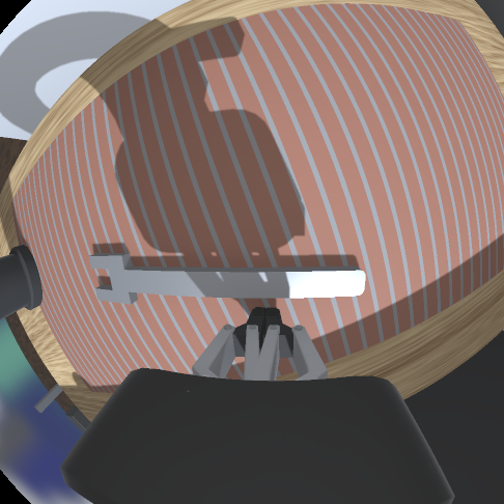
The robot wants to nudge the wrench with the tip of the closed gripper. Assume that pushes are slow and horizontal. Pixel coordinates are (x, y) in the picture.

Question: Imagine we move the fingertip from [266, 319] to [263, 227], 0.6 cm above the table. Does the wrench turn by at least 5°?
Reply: Yes.
